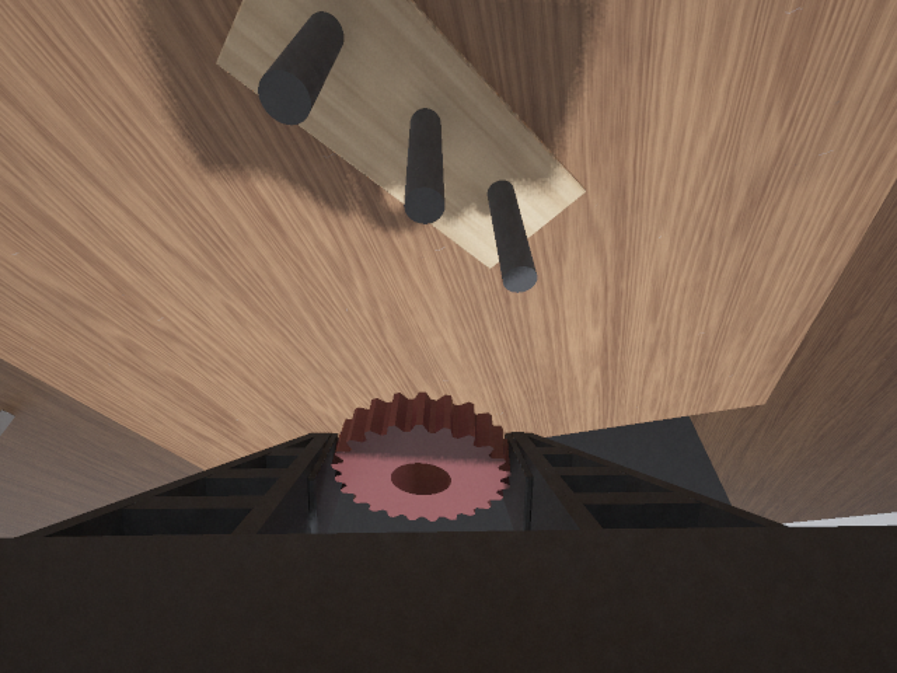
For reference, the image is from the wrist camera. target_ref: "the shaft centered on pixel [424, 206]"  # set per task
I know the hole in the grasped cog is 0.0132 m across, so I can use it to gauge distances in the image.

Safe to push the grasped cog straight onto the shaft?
Not yet. Tilt the grasped cog's tail end 4° right and 8° away from the camera, pivoting on its leading end. Move the grasped cog 21.8 mm towards the camera. Then slide it straight on.
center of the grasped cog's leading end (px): (423, 447)
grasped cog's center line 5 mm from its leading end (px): (422, 466)
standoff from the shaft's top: 67.4 mm
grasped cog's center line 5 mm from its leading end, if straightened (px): (423, 468)
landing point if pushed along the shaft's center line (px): (425, 263)
